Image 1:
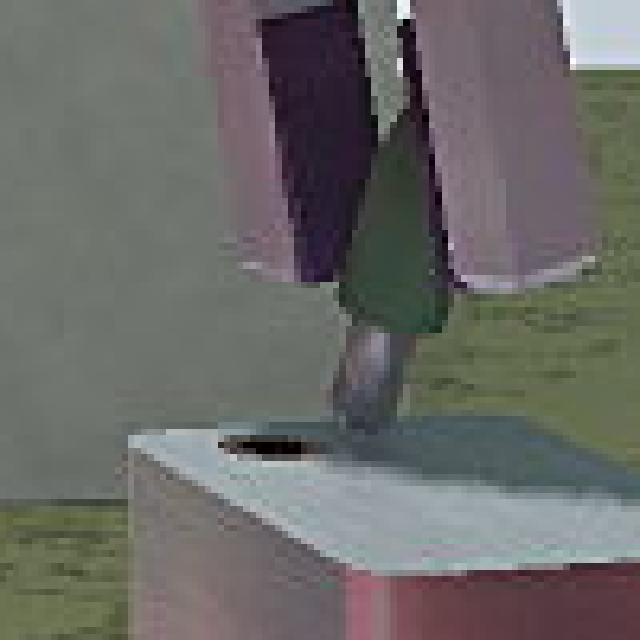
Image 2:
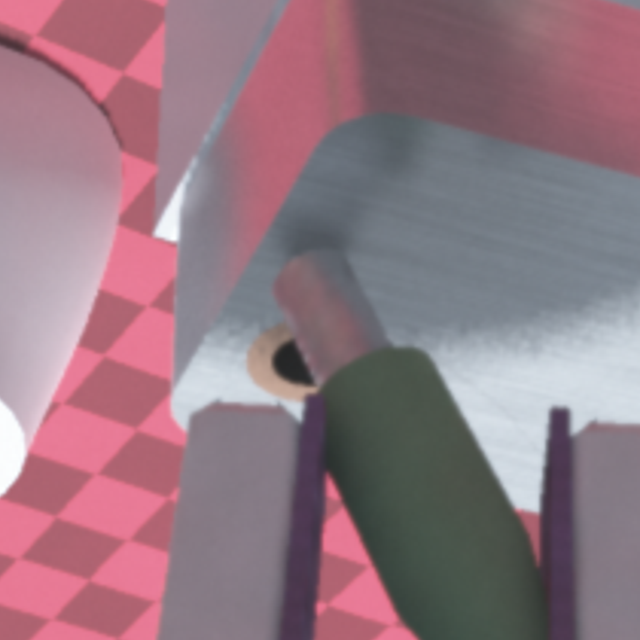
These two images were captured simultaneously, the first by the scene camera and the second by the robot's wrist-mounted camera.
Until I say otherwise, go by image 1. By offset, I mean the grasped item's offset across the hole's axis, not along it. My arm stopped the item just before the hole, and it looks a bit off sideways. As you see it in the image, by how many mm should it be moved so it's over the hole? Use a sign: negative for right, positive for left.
+7 mm

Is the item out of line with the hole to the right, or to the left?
right

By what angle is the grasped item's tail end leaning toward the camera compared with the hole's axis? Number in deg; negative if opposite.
15.3

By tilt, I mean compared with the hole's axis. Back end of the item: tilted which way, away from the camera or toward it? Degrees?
Toward the camera, 15.3°

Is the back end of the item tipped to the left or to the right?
right

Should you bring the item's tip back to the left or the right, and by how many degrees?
The right, 14.3°

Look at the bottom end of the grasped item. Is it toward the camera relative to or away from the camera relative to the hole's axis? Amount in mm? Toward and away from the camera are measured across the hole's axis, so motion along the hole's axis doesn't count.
away, 8 mm
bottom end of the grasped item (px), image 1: (358,419)
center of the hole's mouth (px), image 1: (273,447)
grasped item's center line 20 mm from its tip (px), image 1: (416,216)
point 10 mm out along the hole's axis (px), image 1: (271,330)
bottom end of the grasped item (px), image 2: (305,269)
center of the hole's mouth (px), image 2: (311,360)
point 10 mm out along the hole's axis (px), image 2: (315,482)
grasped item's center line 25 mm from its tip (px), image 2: (467,582)
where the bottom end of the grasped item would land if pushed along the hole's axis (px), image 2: (305,259)
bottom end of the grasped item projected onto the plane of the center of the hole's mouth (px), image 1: (358,428)
